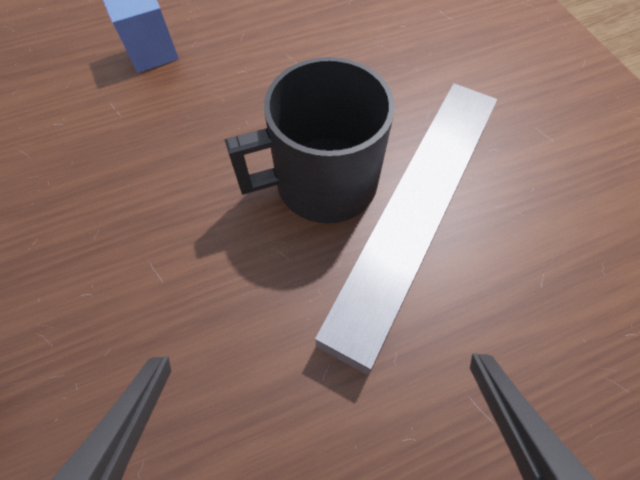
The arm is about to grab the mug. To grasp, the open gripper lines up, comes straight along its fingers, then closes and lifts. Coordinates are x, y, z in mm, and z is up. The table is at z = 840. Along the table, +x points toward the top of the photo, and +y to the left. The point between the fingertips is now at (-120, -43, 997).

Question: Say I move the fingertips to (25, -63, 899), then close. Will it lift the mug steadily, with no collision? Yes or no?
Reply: No
